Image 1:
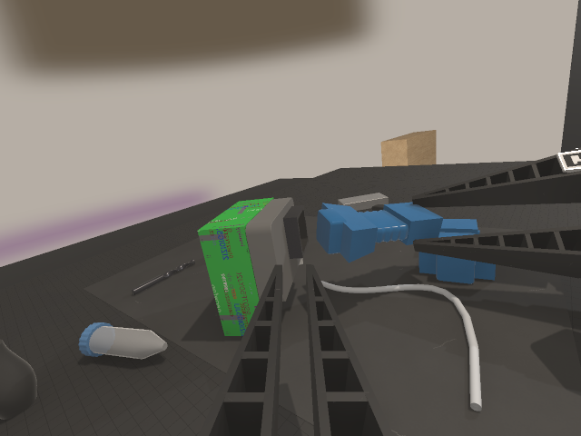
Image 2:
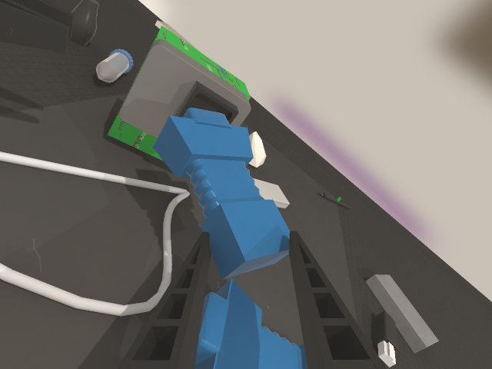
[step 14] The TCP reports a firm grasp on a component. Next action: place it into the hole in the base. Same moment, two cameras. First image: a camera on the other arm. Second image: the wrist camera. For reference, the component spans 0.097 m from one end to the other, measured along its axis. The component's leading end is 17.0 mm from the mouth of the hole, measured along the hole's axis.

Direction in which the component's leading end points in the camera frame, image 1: [-0.96, 0.09, -0.26]
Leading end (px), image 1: (322,231)
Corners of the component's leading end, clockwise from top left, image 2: (188,106), (224,113), (205,141), (171,138)
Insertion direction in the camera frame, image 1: [-0.97, 0.08, 0.23]
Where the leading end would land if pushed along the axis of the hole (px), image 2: (197,114)
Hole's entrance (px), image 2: (205,119)

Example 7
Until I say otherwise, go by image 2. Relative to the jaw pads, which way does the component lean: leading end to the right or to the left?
Left
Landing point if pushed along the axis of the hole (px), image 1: (302,233)

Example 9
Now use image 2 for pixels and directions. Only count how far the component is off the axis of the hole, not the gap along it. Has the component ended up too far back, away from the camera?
No
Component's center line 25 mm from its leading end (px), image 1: (351,228)

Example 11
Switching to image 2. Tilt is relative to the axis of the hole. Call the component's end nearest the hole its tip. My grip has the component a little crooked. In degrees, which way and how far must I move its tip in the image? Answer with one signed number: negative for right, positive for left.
-18°

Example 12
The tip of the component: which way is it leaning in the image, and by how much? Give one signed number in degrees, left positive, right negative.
18°
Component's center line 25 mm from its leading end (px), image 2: (211,154)
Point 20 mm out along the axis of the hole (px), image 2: (206,132)

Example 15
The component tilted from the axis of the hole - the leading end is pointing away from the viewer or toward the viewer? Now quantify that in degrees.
22° toward

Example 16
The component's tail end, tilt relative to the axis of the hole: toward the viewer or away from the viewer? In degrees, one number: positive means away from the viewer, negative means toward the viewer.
22
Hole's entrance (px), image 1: (303,230)
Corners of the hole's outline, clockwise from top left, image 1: (303,208), (308,239), (303,253), (297,219)
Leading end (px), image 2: (197,125)

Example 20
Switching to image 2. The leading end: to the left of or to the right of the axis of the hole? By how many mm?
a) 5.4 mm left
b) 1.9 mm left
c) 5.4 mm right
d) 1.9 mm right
a

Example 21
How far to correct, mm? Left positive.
-5.4 mm
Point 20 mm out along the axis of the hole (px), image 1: (327,228)

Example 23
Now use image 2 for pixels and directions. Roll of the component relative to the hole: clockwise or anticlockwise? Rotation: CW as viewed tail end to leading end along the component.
Anticlockwise

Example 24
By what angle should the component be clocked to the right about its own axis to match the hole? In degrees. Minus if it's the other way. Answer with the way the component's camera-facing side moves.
7

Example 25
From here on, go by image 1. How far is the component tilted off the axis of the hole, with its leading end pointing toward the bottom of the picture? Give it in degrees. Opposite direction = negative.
2
